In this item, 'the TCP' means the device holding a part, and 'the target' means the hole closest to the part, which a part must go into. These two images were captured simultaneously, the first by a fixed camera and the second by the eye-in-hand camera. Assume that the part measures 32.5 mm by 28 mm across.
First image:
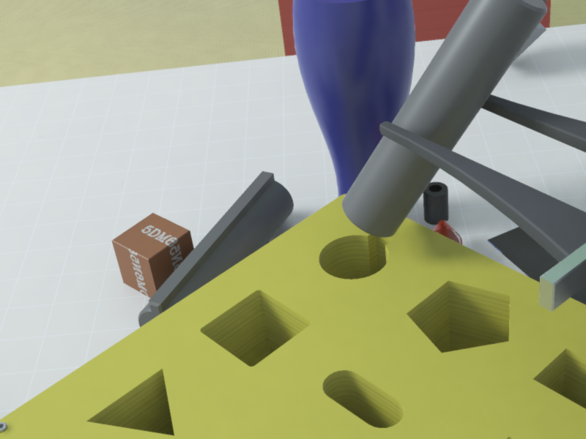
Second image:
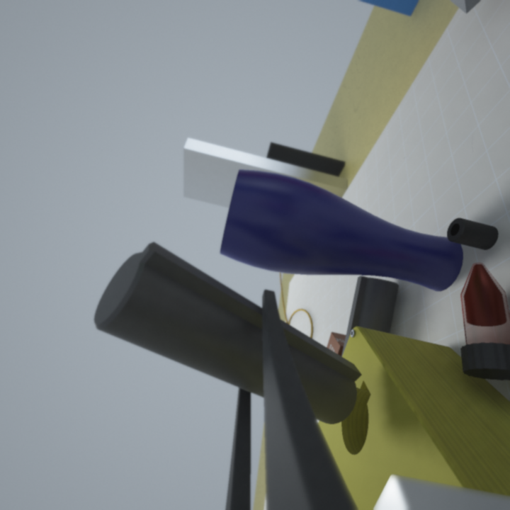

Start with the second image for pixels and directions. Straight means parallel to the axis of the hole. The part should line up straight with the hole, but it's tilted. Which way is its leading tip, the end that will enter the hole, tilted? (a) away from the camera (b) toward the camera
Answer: a
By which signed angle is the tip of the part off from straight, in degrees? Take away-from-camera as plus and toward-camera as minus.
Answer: +33°
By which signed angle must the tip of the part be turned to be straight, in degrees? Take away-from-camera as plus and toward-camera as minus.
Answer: -33°
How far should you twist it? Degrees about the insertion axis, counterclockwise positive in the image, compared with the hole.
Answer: +3
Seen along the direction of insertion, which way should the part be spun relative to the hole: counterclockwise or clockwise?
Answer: It should be spun counterclockwise.
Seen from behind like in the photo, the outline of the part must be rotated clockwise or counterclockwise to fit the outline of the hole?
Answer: counterclockwise
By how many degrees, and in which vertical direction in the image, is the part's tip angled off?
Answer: 8° down
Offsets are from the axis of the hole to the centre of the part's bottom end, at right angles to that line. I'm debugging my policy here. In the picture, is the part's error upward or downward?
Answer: Upward
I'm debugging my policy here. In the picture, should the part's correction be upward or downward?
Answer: Downward
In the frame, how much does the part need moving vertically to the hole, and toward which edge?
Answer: 9.8 mm, toward the bottom edge
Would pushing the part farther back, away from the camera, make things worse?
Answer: No
